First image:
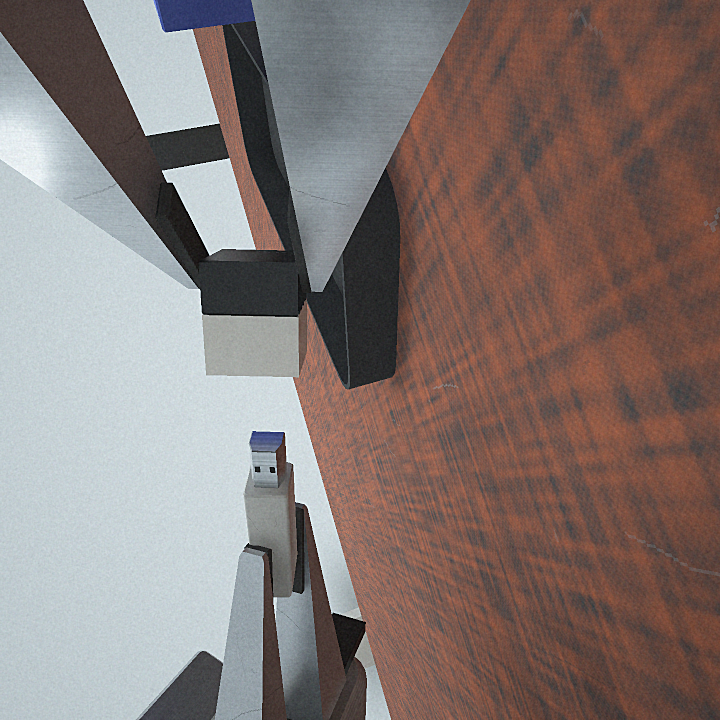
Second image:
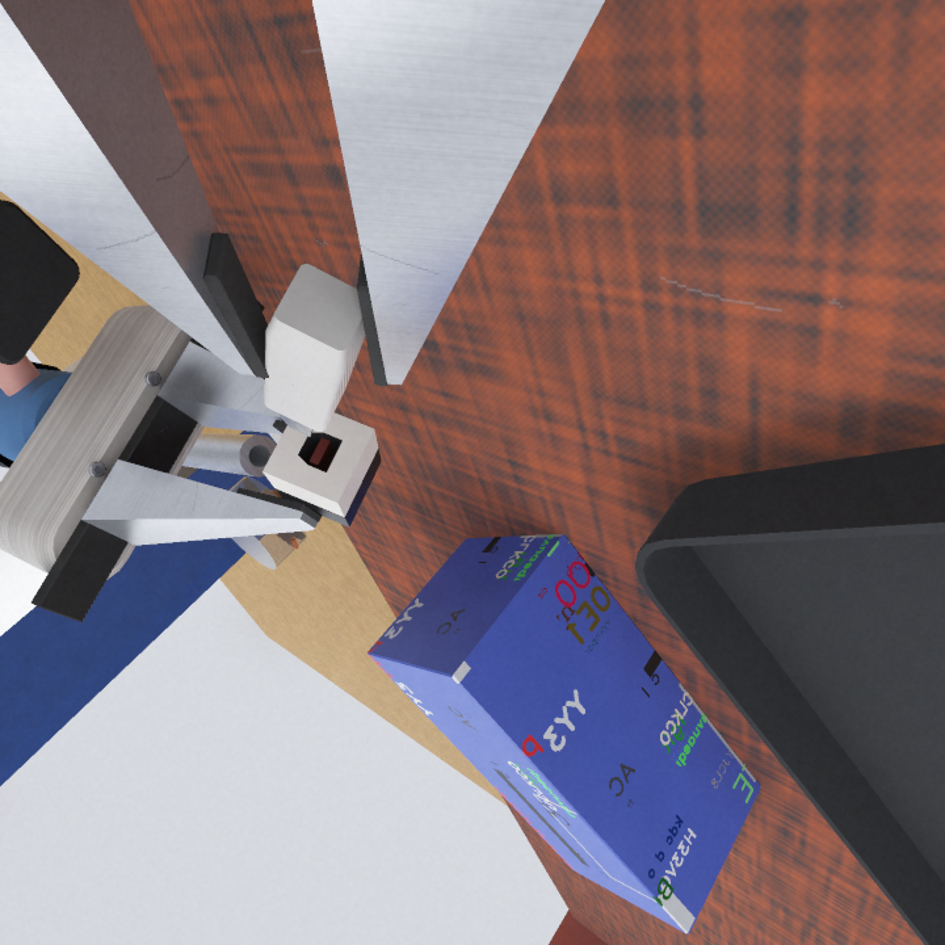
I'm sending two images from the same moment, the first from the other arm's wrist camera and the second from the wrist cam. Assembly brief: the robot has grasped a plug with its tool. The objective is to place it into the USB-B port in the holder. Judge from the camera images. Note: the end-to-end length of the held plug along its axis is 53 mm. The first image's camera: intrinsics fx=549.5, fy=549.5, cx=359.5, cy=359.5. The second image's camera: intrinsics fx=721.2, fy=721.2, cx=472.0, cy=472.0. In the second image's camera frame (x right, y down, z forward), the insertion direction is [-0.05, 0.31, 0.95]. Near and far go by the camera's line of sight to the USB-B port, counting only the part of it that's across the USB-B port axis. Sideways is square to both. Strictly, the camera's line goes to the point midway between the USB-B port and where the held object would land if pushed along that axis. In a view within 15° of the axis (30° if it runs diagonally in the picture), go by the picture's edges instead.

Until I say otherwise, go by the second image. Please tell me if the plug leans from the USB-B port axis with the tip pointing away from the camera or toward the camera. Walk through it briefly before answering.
Tip at (302, 412)
50 mm back along its center line: (321, 316)
If it were straight, that would be at (239, 275)
The difference has a component of 61.8 px toward the camera
At about 6.3 px/mm, that's 61.8 / 6.3 = 9.8 mm
Its tail end leans asin(9.8 / 50) = 11° that way, so its tip points away from the camera
Answer: away
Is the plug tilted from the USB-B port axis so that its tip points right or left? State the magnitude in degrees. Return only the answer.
left, 9 deg
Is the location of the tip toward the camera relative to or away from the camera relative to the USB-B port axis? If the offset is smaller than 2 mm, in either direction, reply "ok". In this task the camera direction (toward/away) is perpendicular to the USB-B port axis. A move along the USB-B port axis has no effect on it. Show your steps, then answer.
The second image: tip at (302, 412), USB-B port at (319, 450)
The first image: tip at (266, 441), USB-B port at (260, 362)
Let g be the gap along the axis, d the offset away from the second image's camera, and s the offset to the right in the second image
s ≈ 0.0 mm
In the second image it looks 8.4 mm out along the axis: 0.37 g + 0.93 d = 8.4
In the first image it looks 18.7 mm out along the axis: 0.95 g + 0.27 d - 0.16 s = 18.7
Solving: g = 19.3 mm, d = 1.4 mm
Answer: ok
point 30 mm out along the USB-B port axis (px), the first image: (264, 478)
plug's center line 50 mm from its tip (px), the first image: (276, 573)
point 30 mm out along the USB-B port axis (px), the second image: (295, 397)
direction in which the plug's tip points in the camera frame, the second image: [-0.28, 0.19, 0.94]
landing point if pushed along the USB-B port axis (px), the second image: (316, 444)
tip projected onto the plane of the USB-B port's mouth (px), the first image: (263, 363)
